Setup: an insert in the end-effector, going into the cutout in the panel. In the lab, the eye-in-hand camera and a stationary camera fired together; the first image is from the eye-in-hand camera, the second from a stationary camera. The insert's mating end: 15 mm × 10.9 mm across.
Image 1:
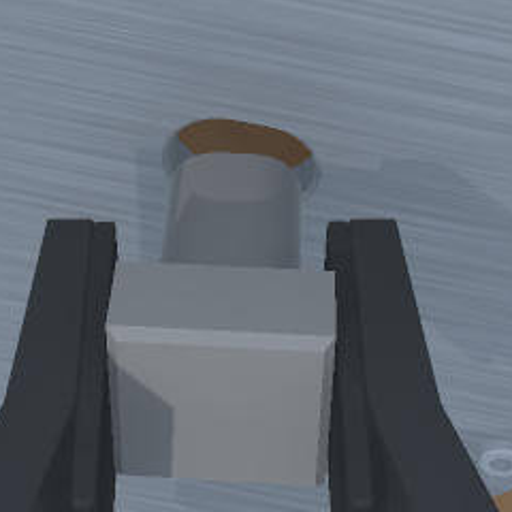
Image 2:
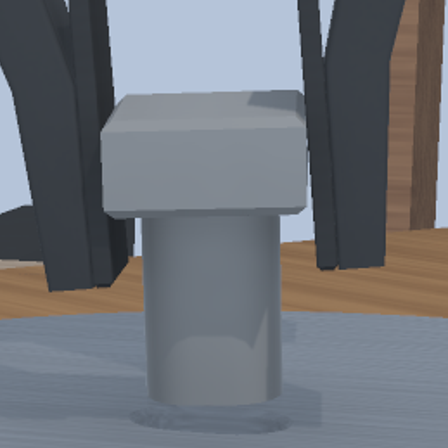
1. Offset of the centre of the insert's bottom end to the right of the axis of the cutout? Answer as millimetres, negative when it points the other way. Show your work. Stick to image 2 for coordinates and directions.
Tip at (214, 391), cutout at (210, 419)
Gap along the axis ≈ 3.0 mm
Pushed straight in, it lands at (213, 418)
Its miss has a component of 3.4 px to the right
Scale that way ≈ 9.1 px/mm
Offset = 3.4 / 9.1 = 0.4 mm
Final answer: 0.4
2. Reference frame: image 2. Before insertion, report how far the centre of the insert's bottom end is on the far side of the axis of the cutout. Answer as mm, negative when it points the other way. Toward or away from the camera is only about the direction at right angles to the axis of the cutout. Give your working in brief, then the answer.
Image 2: tip at (214, 391), cutout at (210, 419)
Image 1: tip at (235, 190), cutout at (240, 167)
Let g be the gap along the axis, d the offset away from image 2's camera, and s the offset to the right in image 2
s ≈ 0.4 mm
In image 2 it looks 3.1 mm out along the axis: 0.98 g + 0.2 d = 3.1
In image 1 it looks 2.7 mm out along the axis: 0.72 g + 0.69 d + 0.09 s = 2.7
Solving: g = 3.0 mm, d = 0.7 mm
Final answer: 0.7
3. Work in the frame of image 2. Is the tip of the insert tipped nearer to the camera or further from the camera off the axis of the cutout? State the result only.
Further
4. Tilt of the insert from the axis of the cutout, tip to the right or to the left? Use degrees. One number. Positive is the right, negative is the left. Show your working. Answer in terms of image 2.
Tip at (214, 391)
30 mm back along its center line: (207, 121)
If it were straight, that would be at (222, 118)
The difference has a component of 14.4 px to the left
At about 9.35 px/mm, that's 14.4 / 9.35 = 1.5 mm
Its back end leans asin(1.5 / 30) = 3° that way, so its tip points to the right
Final answer: 3
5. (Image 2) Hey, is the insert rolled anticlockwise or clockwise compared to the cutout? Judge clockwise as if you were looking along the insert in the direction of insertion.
Anticlockwise
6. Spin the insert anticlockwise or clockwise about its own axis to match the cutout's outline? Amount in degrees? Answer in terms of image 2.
9° clockwise
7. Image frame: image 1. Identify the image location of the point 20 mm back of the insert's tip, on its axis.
(225, 322)
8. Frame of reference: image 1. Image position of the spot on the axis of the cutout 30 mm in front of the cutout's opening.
(212, 387)
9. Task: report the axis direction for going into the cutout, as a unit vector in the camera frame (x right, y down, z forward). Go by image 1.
[0.12, -0.63, 0.77]
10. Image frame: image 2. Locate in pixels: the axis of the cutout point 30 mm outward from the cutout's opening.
(217, 147)
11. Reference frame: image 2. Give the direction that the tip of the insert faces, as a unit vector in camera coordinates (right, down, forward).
[0.05, 0.97, 0.25]
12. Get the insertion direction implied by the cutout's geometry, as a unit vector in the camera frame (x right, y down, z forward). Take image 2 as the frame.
[-0.01, 0.98, 0.17]
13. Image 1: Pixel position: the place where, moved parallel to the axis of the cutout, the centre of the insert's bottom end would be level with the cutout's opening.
(237, 171)
